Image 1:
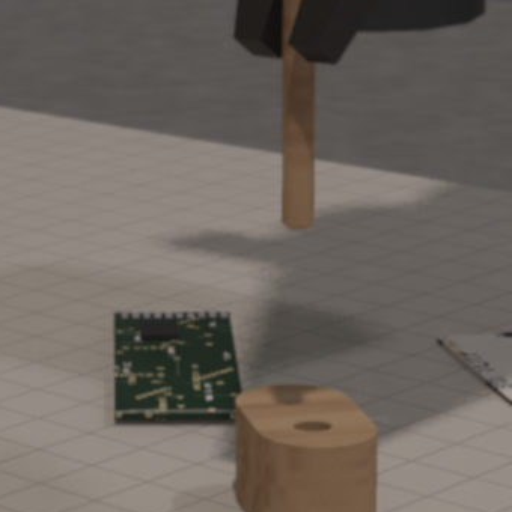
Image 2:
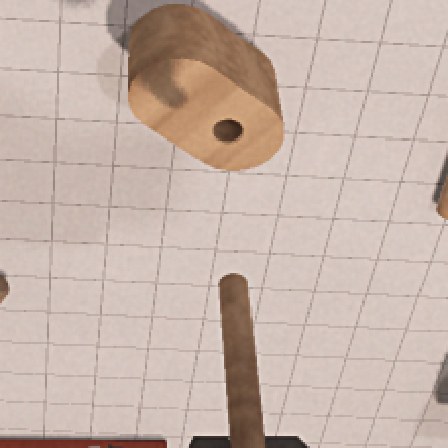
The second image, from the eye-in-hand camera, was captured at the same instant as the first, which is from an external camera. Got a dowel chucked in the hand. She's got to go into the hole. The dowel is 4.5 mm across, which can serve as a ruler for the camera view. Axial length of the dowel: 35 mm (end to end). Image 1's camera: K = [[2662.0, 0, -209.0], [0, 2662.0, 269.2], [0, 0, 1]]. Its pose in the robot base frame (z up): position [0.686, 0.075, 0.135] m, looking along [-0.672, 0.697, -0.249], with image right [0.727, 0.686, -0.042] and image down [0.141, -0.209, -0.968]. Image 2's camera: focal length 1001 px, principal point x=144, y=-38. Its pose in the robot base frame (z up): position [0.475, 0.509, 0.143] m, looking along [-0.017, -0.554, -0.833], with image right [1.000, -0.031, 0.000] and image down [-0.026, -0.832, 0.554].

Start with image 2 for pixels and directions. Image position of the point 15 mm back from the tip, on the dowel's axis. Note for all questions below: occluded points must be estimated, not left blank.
x=241, y=369
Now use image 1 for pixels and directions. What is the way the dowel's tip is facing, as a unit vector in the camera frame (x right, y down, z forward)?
[0.04, 0.97, 0.25]
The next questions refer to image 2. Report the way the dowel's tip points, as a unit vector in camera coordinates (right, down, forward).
[0.00, -0.55, 0.83]
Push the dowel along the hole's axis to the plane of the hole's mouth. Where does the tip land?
x=220, y=141
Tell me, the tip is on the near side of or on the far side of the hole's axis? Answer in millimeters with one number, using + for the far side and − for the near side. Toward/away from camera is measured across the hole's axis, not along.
2.0
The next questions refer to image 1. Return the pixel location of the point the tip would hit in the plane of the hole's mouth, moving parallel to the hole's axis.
x=296, y=427
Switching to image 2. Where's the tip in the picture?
x=233, y=279
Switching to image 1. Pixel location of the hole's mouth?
x=312, y=425
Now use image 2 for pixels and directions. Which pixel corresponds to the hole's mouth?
x=227, y=131
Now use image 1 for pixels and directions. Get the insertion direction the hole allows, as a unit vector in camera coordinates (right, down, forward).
[0.04, 0.97, 0.25]
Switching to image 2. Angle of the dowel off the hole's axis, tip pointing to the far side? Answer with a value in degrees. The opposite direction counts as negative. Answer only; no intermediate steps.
0
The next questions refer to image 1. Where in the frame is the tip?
x=298, y=227
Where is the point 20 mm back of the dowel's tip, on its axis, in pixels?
x=298, y=87
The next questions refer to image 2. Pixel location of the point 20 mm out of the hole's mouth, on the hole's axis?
x=236, y=220
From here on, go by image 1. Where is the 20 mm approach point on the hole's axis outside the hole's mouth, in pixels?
x=313, y=290
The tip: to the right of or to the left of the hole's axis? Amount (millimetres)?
2.2 mm left
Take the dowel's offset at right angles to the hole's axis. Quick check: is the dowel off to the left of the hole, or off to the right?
It's off to the left.
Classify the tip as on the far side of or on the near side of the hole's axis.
Near side
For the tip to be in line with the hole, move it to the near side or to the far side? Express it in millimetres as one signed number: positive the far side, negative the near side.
1.1
